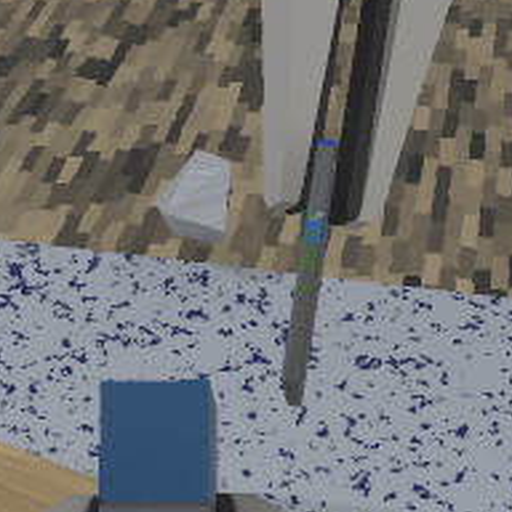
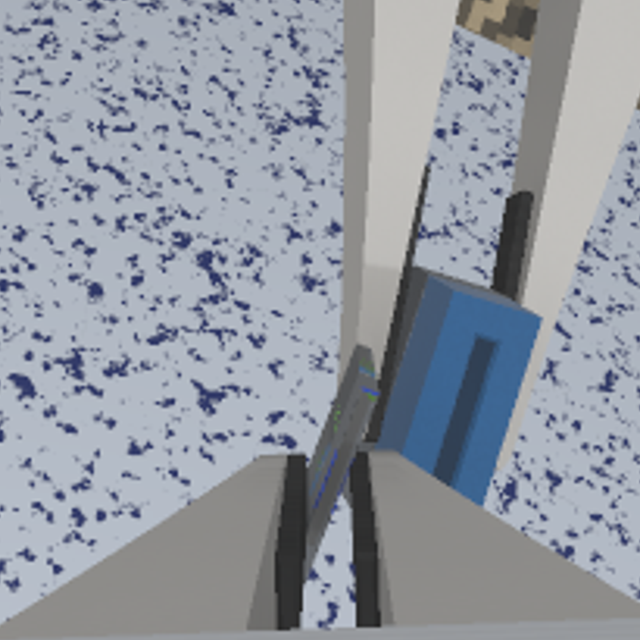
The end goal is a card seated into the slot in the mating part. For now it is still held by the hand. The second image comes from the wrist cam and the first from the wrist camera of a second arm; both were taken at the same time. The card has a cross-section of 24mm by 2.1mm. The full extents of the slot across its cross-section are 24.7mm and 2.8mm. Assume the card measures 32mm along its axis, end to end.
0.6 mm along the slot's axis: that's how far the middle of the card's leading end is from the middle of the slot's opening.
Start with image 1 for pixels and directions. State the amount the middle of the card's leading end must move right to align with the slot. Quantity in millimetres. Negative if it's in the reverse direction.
-17

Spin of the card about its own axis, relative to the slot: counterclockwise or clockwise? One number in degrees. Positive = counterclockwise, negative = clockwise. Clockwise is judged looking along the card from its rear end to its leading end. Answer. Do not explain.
-3.6

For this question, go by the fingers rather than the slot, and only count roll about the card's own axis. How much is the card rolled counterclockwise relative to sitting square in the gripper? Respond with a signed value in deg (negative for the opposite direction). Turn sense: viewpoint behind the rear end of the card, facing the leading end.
-23.2

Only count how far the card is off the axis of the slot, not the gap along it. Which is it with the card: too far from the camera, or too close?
Too far from the camera, 4 mm.

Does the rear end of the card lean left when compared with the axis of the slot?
no
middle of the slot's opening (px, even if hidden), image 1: [164, 396]
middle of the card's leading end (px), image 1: [291, 395]
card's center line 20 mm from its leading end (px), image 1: [314, 250]
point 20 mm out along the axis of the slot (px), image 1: [164, 245]
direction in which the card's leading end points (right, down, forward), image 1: [-0.18, 0.96, -0.23]
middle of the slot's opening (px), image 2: [458, 430]
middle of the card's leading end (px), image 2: [329, 433]
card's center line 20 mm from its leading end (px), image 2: [329, 469]
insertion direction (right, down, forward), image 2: [-0.18, -0.04, 0.98]
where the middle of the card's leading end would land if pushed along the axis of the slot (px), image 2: [329, 431]
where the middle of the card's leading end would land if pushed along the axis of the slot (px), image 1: [291, 399]
